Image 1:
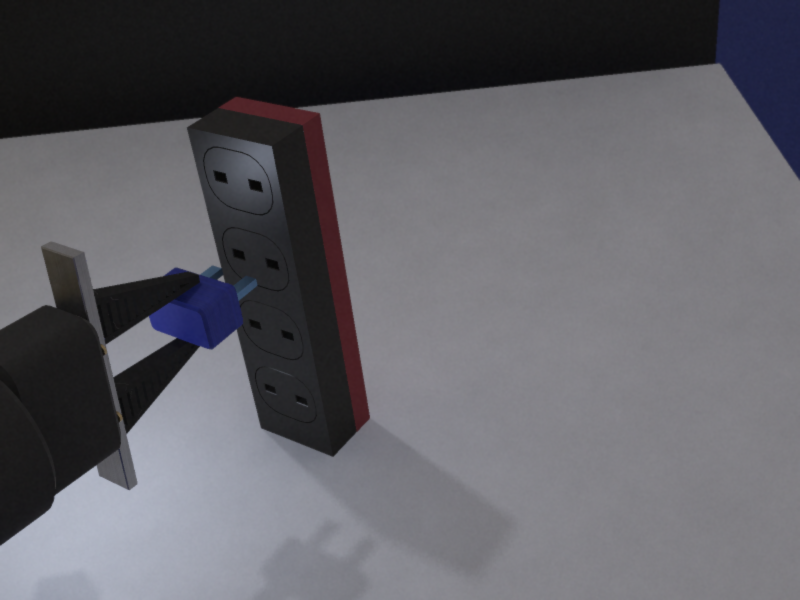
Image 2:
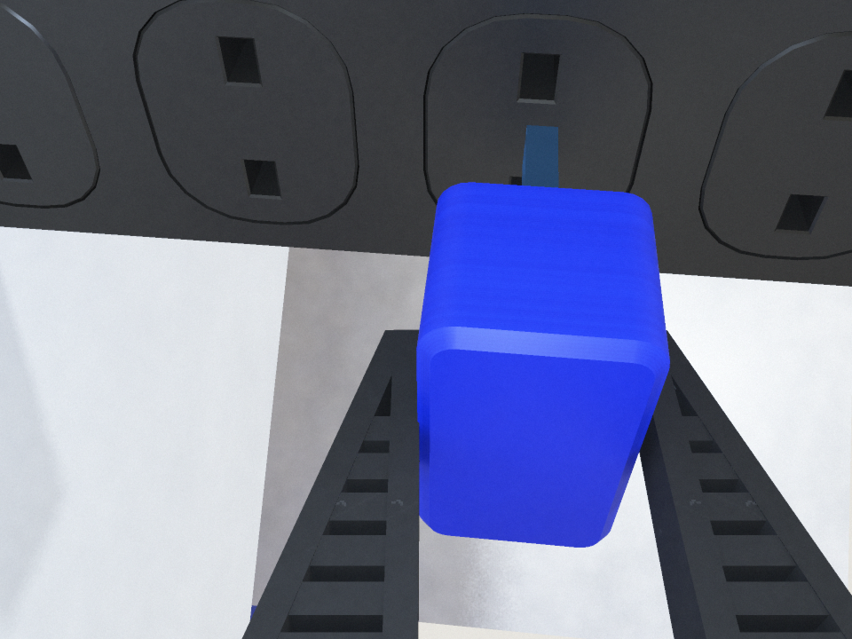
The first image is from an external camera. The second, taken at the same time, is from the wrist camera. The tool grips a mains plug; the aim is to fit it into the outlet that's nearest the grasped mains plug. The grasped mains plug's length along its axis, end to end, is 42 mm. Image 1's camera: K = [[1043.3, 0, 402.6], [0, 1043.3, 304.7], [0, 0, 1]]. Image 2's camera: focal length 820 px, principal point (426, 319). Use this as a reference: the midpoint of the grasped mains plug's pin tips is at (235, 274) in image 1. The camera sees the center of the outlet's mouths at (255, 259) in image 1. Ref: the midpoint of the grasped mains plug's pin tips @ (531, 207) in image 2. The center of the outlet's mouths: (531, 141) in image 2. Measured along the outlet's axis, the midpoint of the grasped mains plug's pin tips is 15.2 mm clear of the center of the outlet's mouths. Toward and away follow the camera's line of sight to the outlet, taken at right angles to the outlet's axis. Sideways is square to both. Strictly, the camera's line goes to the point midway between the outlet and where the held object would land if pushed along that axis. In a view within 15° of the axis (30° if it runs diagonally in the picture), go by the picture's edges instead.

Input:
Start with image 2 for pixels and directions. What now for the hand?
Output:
It's lined up and straight, so slide it straight in.
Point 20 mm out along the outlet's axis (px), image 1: (228, 280)
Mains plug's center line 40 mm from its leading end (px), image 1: (178, 319)
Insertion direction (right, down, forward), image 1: [0.55, -0.53, 0.65]
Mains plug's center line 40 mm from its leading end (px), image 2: (525, 446)
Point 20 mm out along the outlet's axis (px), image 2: (529, 229)
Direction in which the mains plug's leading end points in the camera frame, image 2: [0.10, -0.75, 0.66]
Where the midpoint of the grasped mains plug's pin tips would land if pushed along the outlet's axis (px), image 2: (533, 142)
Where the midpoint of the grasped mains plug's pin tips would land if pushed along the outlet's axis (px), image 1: (255, 259)
